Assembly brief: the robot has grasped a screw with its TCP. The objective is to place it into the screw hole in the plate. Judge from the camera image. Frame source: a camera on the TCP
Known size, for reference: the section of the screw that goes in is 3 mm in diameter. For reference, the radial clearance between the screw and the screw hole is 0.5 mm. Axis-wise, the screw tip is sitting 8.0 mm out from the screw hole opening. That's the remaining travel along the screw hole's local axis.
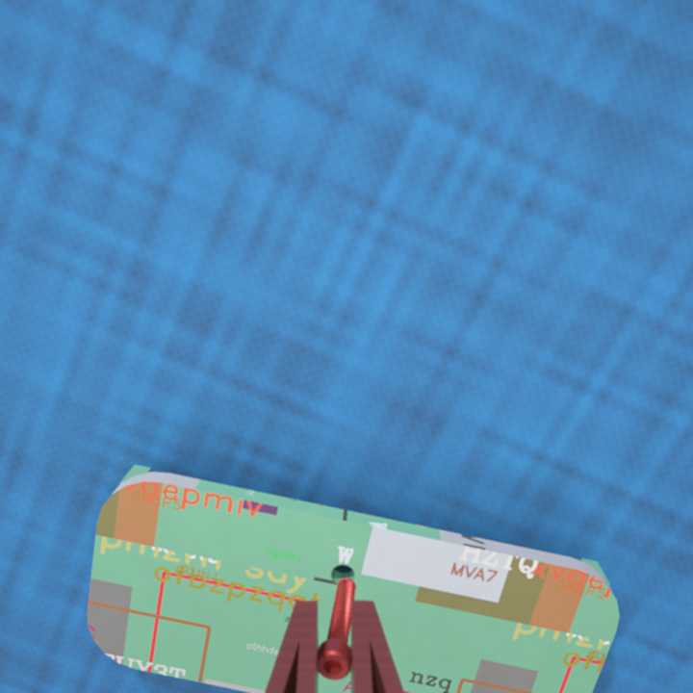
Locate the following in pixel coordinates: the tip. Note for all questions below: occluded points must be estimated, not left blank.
[346, 585]
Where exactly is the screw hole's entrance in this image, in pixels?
[342, 575]
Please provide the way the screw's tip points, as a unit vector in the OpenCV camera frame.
[0.11, -0.28, 0.95]
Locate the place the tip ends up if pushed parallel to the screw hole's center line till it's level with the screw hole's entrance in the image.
[349, 554]
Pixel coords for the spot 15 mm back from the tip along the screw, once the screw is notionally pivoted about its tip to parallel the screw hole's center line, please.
[341, 657]
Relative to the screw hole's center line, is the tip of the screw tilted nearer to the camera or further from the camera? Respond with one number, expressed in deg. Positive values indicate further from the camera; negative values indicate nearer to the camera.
-1
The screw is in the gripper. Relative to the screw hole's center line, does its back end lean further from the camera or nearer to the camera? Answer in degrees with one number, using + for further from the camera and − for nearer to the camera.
1
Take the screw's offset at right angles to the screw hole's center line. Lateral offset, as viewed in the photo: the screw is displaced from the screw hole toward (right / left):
Right
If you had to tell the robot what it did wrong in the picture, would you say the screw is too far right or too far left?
I'd say it's too far right.
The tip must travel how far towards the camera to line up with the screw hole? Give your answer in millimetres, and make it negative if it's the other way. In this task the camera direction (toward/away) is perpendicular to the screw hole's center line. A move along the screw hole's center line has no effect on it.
-4
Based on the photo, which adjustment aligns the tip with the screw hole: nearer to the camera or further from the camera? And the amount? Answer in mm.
Further, 4 mm
